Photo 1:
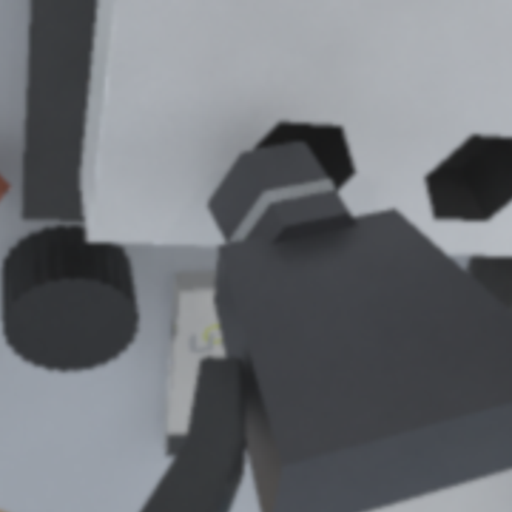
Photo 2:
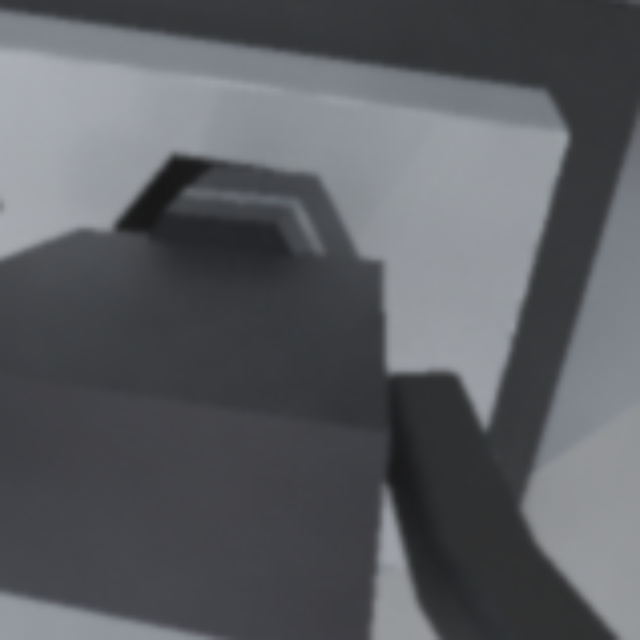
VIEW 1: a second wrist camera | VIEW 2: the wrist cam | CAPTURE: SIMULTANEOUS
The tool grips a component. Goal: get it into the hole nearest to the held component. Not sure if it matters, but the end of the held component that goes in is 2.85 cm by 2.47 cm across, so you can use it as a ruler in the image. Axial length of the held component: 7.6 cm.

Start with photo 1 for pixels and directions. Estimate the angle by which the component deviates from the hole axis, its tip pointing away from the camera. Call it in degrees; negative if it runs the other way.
-5
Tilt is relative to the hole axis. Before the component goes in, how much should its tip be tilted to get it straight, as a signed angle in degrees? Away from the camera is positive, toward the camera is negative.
+5°
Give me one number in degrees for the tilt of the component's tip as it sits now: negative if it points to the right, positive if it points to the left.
+10°
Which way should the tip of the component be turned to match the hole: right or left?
Right
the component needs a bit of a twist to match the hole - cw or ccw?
cw
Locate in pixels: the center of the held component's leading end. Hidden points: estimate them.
(265, 190)
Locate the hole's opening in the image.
(297, 170)
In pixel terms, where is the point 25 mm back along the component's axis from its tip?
(310, 266)
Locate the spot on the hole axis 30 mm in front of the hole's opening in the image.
(327, 261)
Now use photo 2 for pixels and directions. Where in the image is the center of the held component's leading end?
(264, 251)
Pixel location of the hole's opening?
(209, 241)
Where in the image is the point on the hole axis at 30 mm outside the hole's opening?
(188, 321)
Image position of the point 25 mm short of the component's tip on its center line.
(215, 312)
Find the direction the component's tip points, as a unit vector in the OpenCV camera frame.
[0.38, -0.36, 0.85]
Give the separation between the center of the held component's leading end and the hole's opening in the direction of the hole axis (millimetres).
5.4
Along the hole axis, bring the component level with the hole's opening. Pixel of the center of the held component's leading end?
(266, 238)
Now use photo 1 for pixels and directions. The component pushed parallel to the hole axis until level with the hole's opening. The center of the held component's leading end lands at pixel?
(260, 175)
